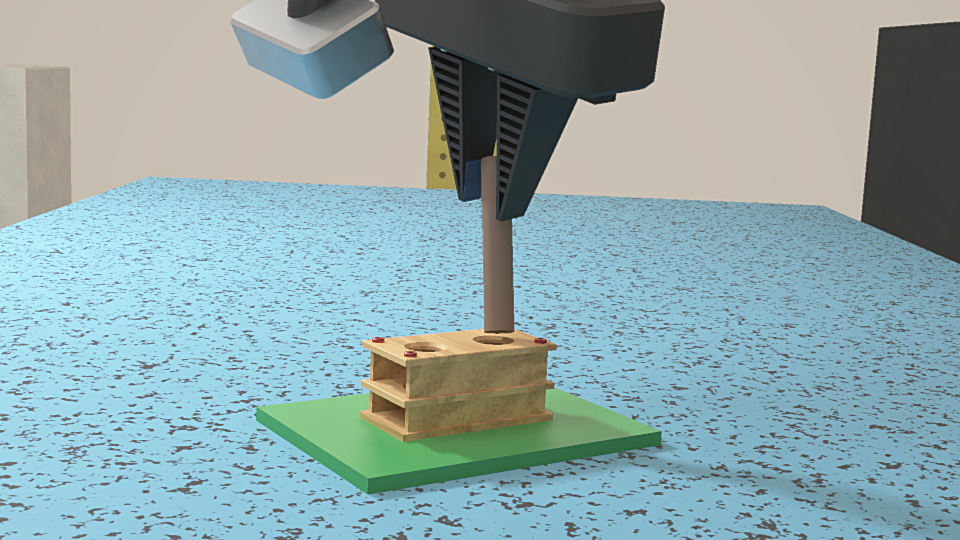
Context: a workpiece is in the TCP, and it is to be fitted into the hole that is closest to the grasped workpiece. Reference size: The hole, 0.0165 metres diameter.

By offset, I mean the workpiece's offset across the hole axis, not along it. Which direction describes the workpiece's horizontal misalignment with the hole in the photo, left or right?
Right
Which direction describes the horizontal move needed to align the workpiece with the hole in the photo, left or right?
Left
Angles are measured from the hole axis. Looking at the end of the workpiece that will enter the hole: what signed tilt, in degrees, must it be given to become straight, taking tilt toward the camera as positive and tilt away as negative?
-19°
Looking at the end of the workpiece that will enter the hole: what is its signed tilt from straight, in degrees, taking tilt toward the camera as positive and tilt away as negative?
19°
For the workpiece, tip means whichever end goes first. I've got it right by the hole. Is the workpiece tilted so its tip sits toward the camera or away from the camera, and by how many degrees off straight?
Tip toward the camera, 19°
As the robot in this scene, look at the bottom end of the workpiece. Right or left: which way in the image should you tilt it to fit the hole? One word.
left
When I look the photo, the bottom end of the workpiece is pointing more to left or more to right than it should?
right
